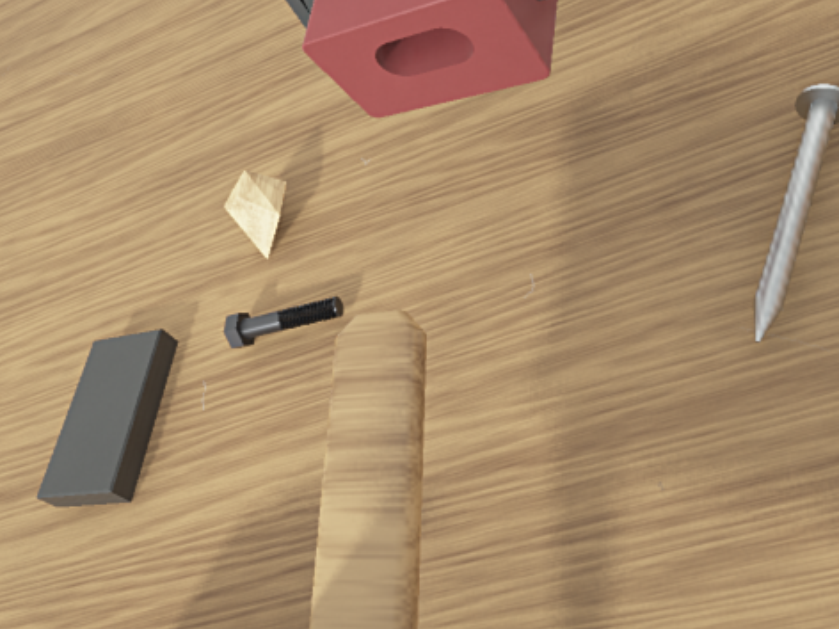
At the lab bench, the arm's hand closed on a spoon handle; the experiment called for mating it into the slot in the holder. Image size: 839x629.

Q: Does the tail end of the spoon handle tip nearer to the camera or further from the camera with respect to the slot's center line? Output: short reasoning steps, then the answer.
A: If it were straight, the spoon handle would be seen about 72° from end-on
It's seen about 67° from end-on
Its tail end leans 72 - 67 = 5° nearer to the camera, so its leading end points further from the camera
So: Nearer
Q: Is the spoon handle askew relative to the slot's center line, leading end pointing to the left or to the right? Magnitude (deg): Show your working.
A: Leading end at (381, 316)
30 mm back along its center line: (371, 493)
If it were straight, that would be at (349, 493)
The difference has a component of 20.9 px to the right
At about 6.38 px/mm, that's 20.9 / 6.38 = 3.3 mm
Its tail end leans asin(3.3 / 30) = 6° that way, so its leading end points to the left
So: Left, 6°
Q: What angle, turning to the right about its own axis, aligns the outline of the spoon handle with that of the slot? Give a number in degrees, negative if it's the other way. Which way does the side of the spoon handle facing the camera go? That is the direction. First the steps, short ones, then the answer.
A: Across its leading end, its midline runs from (356, 318) to (408, 313)
Matched to the slot, that would run from (358, 321) to (405, 311)
So it's rolled about 12° to the right
So: -12
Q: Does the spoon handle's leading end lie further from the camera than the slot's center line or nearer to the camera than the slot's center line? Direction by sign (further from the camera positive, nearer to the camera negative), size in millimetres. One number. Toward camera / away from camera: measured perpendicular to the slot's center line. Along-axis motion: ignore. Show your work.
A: Leading end at (381, 316), slot at (423, 53)
Gap along the axis ≈ 55.3 mm
Pushed straight in, it lands at (428, 60)
Its miss has a component of 5.9 px further from the camera
Scale that way ≈ 3.14 px/mm
Offset = 5.9 / 3.14 = 1.9 mm
So: 1.9
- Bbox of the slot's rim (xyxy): [374, 28, 473, 76]
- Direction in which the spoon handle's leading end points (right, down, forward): [0.04, -0.88, 0.47]
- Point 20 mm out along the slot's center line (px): (407, 137)
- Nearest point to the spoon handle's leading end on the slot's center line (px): (375, 311)
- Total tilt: 8°
